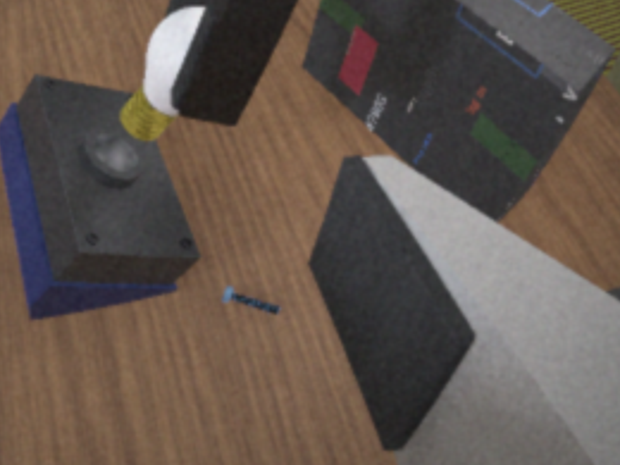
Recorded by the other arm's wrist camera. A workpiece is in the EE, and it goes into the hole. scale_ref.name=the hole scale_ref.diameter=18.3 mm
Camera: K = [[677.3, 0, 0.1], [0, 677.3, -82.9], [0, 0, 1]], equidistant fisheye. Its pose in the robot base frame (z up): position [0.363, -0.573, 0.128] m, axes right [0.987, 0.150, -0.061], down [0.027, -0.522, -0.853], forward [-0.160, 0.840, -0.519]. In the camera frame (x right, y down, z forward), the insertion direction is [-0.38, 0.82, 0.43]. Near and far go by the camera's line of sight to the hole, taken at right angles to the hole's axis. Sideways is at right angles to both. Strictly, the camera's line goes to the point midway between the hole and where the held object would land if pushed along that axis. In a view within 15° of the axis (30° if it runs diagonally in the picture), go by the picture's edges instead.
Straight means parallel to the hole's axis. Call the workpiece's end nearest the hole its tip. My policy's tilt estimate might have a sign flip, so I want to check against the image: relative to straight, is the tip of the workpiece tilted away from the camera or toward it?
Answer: The tip is tilted away from the camera.
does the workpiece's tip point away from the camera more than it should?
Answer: yes
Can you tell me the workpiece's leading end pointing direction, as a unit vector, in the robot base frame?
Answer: [-0.46, 0.01, -0.89]
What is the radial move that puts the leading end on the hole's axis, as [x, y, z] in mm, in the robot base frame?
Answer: [-0.3, 0.0, 0.1]
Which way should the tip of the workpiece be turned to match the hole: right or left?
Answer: Right
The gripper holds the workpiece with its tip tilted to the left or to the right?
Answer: The tip is tilted to the left.
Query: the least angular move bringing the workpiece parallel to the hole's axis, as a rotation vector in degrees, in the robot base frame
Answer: [-7, -2, 4]
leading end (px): (138, 123)
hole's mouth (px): (115, 152)
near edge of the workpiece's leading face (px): (130, 134)
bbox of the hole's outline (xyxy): [94, 134, 137, 171]
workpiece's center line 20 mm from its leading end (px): (169, 90)
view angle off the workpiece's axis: 49°
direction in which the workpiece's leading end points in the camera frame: [-0.39, 0.74, 0.55]
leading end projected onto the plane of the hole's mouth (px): (116, 152)
